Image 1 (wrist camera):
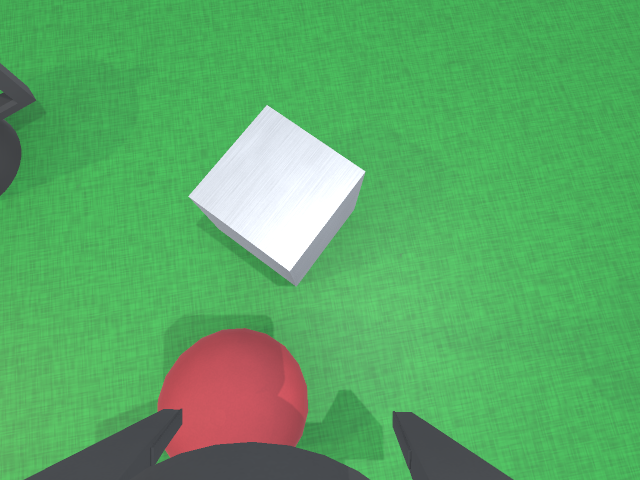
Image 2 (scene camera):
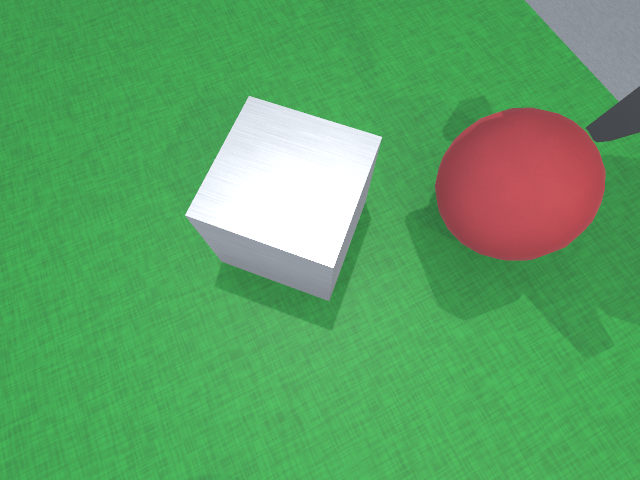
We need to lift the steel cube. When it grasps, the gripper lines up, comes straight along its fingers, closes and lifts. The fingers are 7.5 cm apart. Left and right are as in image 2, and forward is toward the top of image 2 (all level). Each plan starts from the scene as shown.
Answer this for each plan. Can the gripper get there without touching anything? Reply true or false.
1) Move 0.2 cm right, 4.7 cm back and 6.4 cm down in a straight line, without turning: false
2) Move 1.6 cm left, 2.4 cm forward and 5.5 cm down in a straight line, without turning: false
